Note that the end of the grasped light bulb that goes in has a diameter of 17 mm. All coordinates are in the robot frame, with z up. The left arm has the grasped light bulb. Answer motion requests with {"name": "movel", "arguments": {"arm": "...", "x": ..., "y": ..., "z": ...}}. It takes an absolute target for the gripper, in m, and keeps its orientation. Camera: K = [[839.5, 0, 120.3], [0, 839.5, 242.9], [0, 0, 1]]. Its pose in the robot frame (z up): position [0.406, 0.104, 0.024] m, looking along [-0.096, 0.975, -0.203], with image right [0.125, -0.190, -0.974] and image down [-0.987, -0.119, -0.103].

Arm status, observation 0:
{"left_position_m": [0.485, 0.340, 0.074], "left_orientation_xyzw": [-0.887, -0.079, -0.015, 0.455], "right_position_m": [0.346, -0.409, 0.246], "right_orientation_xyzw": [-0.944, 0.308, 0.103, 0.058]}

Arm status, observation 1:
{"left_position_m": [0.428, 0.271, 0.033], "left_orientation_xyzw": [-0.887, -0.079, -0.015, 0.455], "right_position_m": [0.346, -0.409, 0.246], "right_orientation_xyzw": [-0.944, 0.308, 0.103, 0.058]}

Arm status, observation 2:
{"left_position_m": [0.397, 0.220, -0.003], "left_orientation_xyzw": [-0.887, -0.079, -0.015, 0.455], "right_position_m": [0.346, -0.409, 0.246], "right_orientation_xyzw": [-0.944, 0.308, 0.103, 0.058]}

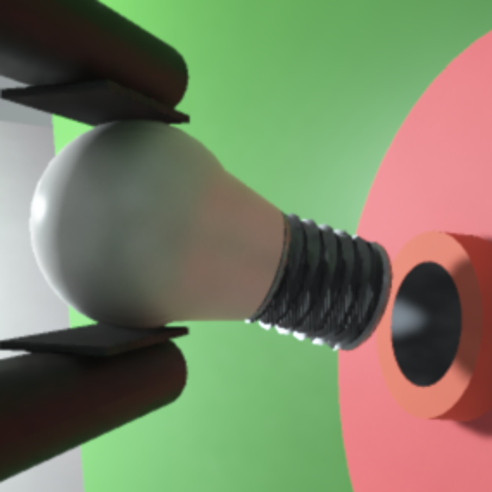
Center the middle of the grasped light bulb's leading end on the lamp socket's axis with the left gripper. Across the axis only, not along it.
{"name": "movel", "arguments": {"arm": "left", "x": 0.394, "y": 0.219, "z": -0.003}}

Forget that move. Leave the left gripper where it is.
{"name": "movel", "arguments": {"arm": "left", "x": 0.397, "y": 0.220, "z": -0.003}}
